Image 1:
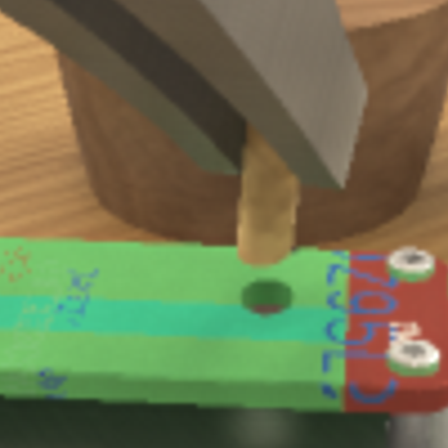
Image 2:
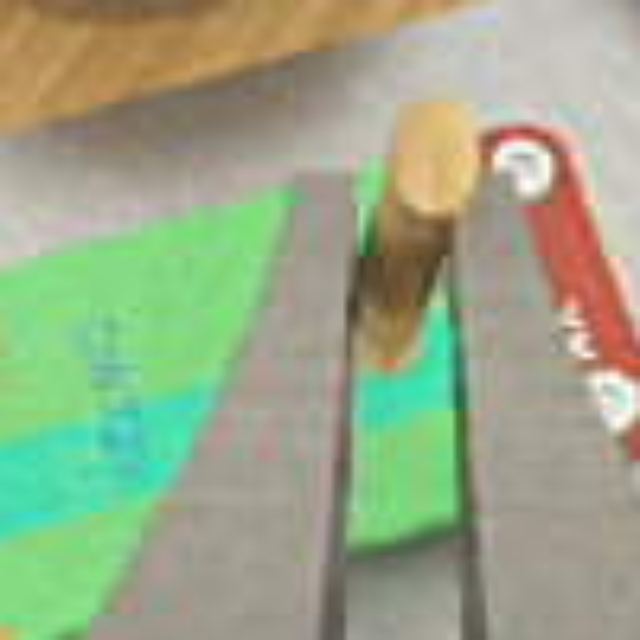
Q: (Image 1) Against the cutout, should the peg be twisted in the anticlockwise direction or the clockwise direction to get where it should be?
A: anticlockwise

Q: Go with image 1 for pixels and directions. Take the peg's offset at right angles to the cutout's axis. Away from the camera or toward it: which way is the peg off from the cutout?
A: toward

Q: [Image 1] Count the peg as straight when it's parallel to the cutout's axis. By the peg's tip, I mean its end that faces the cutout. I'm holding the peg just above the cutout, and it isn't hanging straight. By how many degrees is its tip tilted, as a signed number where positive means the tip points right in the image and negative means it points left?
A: -4°
